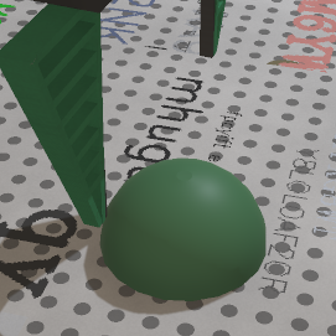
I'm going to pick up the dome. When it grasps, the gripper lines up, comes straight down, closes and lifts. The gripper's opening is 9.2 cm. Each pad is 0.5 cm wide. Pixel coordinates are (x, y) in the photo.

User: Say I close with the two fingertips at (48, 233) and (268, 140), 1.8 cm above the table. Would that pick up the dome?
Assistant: No.
